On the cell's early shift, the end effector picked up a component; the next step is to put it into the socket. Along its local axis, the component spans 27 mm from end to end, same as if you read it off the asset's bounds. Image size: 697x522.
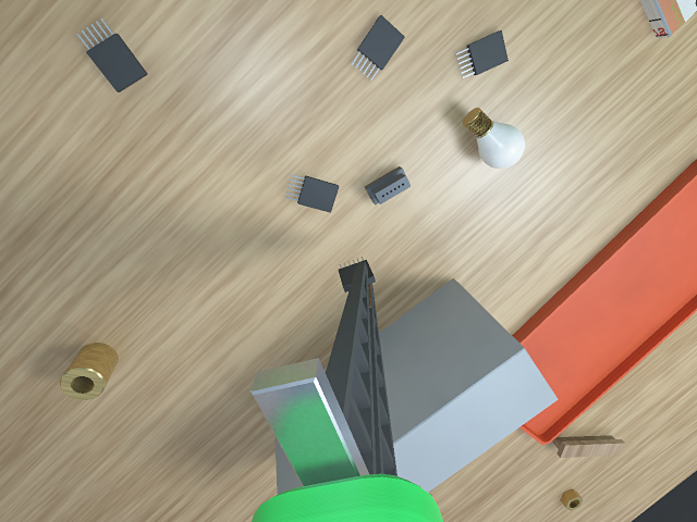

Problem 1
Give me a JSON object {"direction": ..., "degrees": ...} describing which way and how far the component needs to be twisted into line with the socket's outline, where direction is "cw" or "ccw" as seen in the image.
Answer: {"direction": "ccw", "degrees": 11}
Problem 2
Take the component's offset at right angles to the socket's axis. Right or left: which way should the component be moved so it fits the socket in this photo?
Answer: right
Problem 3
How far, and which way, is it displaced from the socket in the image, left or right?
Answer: 26.3 mm left
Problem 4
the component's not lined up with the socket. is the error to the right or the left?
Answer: to the left
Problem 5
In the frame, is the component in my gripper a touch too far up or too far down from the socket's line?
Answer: down
